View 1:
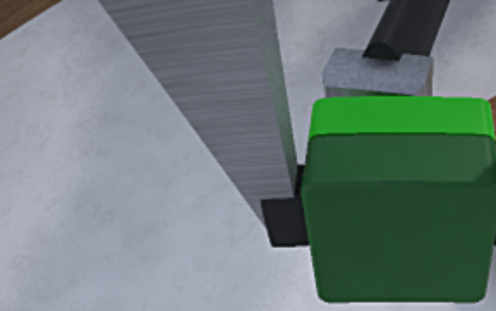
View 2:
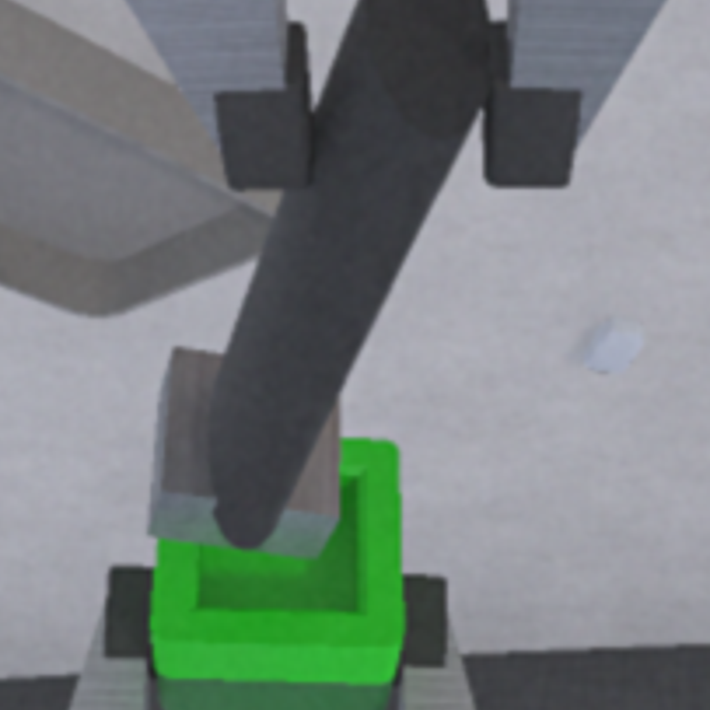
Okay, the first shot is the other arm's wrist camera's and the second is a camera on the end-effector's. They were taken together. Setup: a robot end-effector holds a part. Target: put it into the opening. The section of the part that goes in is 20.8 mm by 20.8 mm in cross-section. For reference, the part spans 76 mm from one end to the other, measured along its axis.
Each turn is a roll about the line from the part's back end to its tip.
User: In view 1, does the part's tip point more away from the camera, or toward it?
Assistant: Toward
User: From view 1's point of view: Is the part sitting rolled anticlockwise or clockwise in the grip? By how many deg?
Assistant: Clockwise, 0.4 deg
